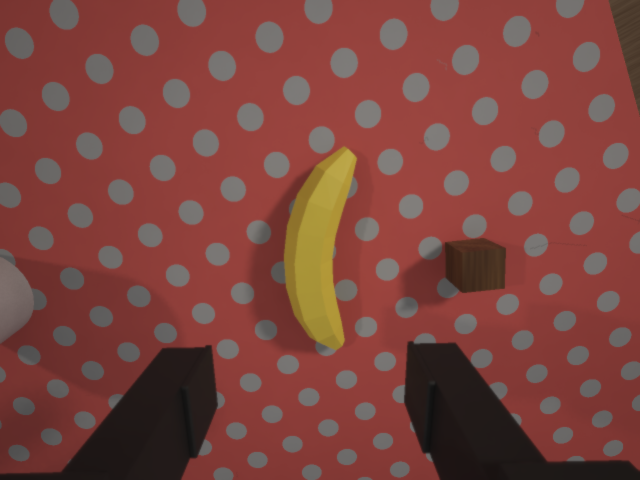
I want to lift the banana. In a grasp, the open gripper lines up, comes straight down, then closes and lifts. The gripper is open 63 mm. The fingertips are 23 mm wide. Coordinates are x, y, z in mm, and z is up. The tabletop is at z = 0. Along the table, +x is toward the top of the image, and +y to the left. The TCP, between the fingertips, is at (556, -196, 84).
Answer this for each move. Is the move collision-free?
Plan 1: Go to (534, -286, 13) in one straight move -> Yes.
